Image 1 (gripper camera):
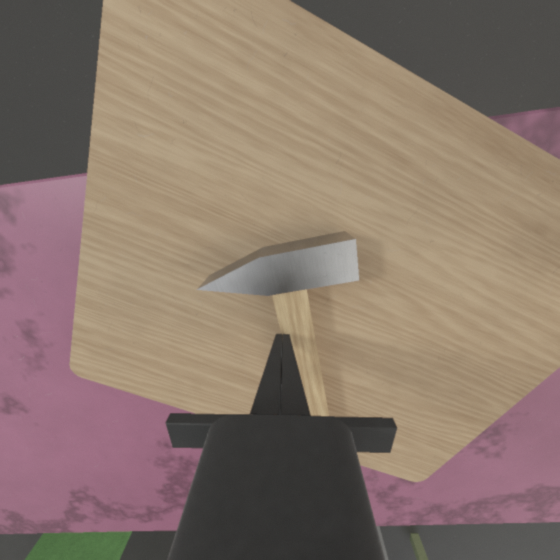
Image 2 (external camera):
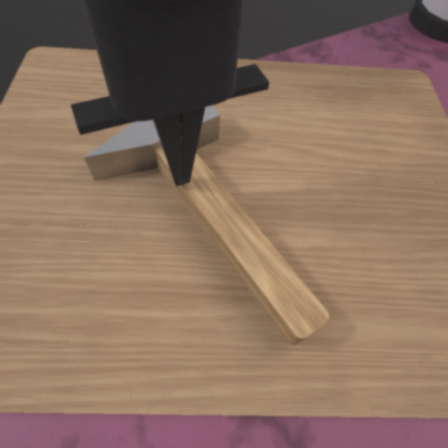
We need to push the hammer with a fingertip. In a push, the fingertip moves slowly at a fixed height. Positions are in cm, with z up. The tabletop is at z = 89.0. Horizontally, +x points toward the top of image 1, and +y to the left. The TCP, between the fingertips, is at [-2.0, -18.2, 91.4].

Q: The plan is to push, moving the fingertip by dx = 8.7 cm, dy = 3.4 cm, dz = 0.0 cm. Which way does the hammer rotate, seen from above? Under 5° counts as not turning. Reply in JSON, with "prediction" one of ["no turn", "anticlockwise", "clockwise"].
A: {"prediction": "clockwise"}

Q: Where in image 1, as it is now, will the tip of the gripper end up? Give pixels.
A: [232, 228]

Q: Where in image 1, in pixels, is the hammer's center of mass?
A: [291, 277]

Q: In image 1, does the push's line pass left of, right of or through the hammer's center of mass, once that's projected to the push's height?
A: Left of it

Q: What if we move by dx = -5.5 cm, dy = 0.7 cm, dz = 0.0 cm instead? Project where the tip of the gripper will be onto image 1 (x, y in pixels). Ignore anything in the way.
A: [274, 386]
